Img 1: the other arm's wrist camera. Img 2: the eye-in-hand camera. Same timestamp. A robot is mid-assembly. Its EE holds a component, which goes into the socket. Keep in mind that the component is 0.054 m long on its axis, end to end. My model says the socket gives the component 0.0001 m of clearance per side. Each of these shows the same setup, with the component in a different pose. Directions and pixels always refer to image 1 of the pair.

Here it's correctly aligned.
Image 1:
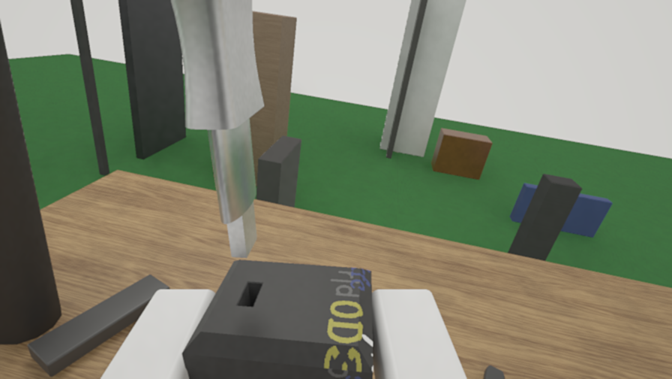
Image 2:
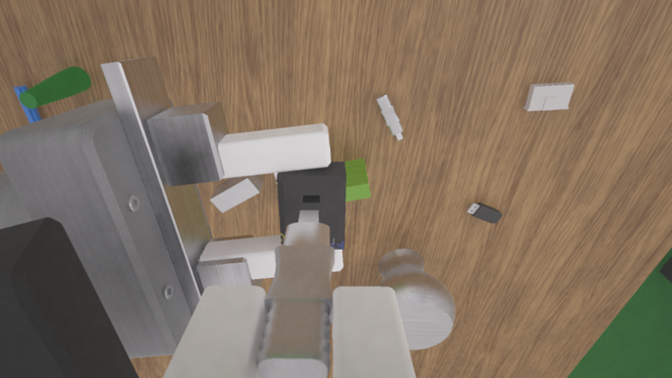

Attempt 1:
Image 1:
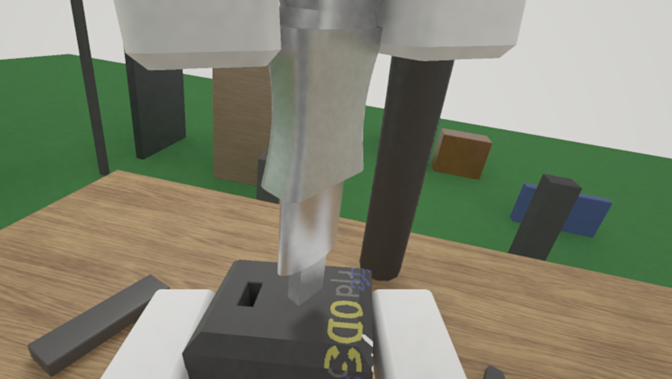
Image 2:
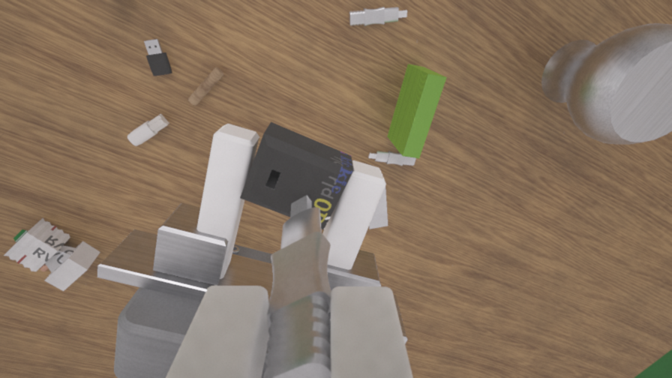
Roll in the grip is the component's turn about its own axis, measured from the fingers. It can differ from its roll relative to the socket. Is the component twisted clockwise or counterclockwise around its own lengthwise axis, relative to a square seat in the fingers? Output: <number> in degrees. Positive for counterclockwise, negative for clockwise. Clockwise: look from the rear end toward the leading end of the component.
31.3

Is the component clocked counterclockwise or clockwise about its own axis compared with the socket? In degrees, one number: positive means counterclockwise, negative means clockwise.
-34.8

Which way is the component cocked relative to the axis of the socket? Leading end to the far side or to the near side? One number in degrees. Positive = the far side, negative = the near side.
6.1

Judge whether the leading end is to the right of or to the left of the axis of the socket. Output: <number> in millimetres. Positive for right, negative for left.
9.3
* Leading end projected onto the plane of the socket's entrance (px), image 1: x=305, y=306
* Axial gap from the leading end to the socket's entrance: 3.0 mm
